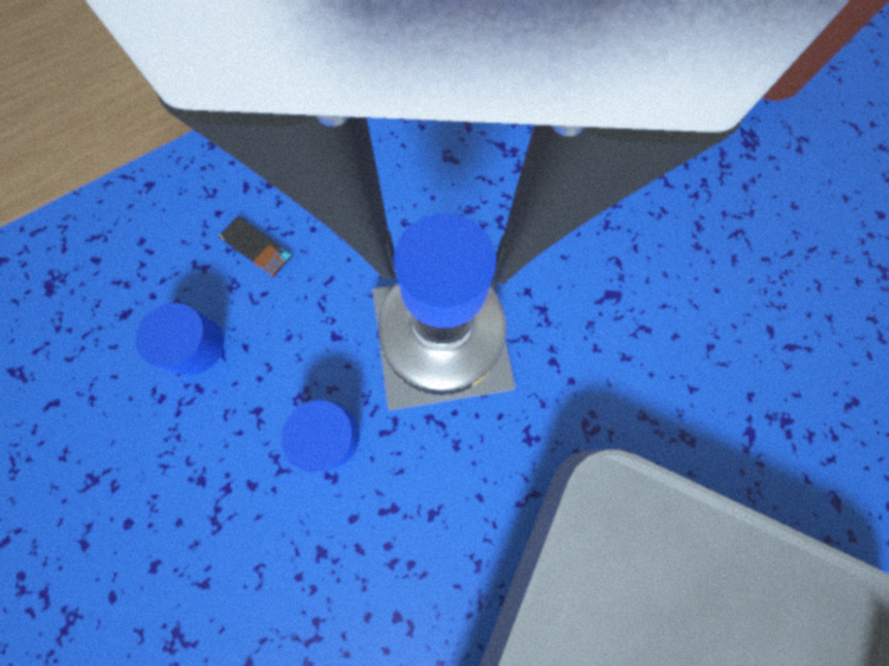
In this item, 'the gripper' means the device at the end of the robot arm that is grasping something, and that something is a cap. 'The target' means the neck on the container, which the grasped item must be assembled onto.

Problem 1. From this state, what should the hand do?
It's lined up and straight, so push it straight on.
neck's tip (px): [442, 314]
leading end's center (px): [443, 285]
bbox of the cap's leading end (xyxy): [400, 245, 487, 327]
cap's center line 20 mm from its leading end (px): [444, 264]
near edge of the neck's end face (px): [441, 344]
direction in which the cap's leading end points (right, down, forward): [-0.01, 0.26, 0.96]
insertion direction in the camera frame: [-0.02, 0.26, 0.96]
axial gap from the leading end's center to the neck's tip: 36.6 mm
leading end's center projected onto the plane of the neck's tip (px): [442, 314]
